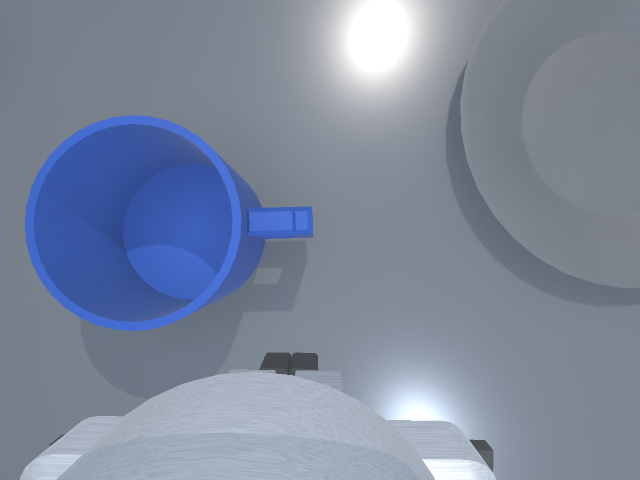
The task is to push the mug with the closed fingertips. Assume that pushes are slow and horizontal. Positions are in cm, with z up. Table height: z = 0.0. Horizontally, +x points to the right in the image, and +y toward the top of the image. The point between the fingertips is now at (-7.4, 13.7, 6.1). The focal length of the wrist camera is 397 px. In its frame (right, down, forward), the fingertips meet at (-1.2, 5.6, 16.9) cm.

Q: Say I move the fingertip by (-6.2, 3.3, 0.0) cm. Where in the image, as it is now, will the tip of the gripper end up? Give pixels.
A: (146, 294)

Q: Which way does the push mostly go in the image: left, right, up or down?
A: left

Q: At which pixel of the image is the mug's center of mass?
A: (185, 228)

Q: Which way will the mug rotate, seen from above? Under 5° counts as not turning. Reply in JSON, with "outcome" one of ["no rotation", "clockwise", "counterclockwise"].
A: {"outcome": "clockwise"}

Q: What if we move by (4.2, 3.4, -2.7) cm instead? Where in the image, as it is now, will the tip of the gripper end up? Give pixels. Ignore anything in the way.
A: (379, 285)

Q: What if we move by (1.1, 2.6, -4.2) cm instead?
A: (317, 298)

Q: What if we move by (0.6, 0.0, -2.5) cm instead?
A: (306, 356)

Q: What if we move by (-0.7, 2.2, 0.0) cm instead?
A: (275, 319)
